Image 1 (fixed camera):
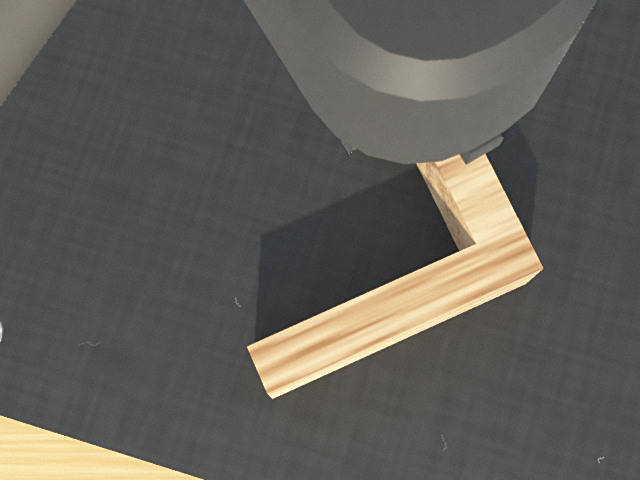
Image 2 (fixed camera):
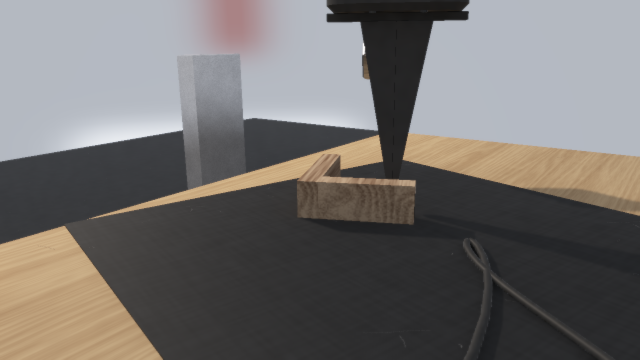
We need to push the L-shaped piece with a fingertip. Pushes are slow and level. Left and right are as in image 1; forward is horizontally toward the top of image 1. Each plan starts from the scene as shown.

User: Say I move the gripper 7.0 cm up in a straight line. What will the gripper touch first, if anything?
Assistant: Nothing

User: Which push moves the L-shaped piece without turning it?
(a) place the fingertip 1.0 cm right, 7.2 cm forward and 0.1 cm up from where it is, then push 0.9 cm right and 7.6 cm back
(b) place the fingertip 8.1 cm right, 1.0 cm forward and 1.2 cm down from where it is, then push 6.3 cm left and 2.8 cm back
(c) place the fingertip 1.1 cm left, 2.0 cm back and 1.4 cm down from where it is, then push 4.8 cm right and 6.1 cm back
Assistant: (a)

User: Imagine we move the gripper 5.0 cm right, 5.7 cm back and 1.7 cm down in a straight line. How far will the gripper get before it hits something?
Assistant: About 4.6 cm

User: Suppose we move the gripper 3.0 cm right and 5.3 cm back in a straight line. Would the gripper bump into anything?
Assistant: Yes.
